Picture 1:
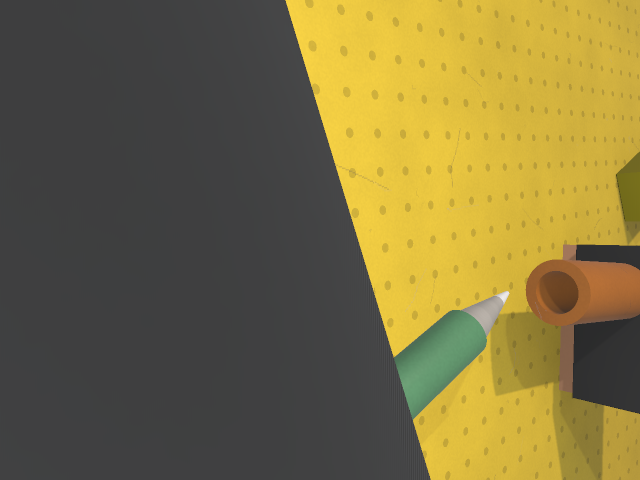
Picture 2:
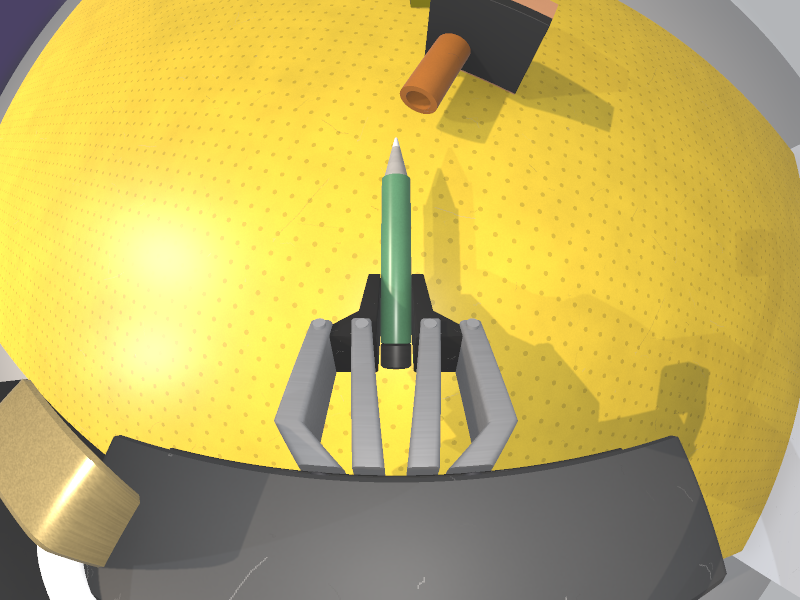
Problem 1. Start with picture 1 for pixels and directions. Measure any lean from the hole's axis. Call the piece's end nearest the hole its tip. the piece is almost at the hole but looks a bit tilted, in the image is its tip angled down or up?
its tip is angled up.

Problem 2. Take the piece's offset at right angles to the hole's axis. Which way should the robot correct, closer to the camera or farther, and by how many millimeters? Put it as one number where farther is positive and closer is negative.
-2.2 mm

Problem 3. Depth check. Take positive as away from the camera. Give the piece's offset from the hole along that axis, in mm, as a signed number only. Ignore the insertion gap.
+2.2
